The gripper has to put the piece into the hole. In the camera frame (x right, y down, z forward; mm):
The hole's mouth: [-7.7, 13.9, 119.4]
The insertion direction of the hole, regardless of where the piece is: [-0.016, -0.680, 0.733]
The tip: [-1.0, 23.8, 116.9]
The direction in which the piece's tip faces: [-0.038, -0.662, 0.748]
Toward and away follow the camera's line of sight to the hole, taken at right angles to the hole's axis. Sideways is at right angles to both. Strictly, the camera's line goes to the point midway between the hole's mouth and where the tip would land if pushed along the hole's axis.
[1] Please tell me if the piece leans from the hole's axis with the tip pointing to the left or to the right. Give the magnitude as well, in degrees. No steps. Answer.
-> 1° left
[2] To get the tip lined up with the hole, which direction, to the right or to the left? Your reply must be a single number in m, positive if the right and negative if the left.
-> -0.007
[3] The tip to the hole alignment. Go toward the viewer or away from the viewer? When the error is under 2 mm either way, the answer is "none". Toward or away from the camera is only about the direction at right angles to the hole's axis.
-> toward
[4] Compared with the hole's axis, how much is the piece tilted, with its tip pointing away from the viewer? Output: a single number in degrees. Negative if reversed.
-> 1
